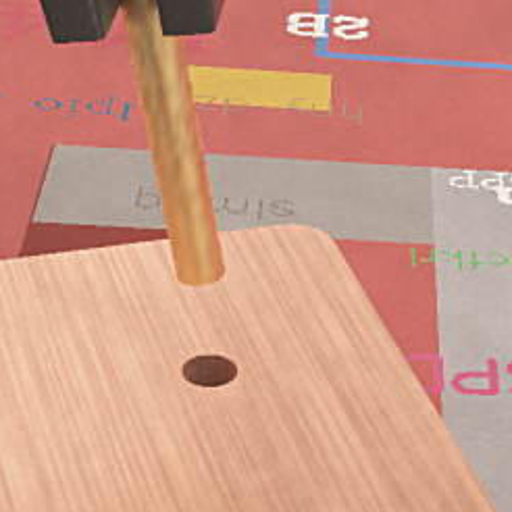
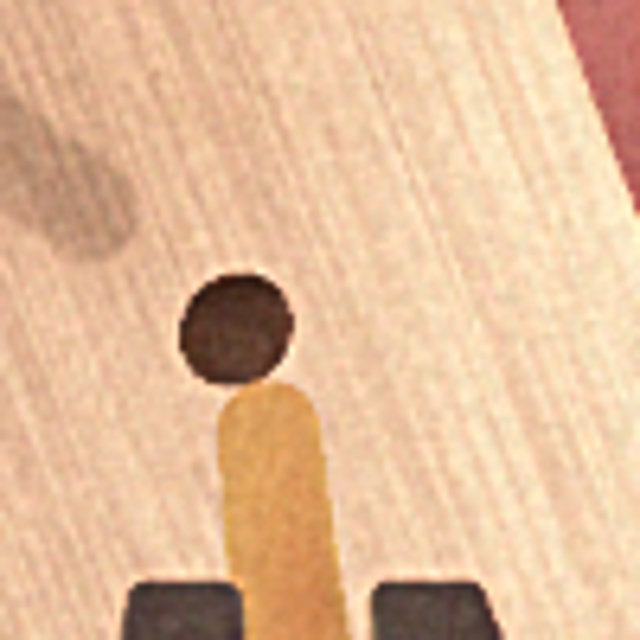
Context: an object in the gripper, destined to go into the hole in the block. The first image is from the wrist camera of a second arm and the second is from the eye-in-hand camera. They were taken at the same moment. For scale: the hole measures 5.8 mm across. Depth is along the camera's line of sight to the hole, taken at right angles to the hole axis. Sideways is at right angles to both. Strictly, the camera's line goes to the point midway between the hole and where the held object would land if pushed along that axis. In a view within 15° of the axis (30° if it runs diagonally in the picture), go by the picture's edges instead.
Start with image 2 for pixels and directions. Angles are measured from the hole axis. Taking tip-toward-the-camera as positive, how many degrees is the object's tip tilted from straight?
-6 degrees
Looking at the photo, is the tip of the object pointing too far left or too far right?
It's pointing too far right.
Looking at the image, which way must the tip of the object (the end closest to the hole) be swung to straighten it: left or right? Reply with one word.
left
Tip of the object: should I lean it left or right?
Left.
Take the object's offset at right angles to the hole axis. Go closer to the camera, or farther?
Farther.
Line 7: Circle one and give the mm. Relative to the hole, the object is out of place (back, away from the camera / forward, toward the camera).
Forward, toward the camera, 1.0 mm
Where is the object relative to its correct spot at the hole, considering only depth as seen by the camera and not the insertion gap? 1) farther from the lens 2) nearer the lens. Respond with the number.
2
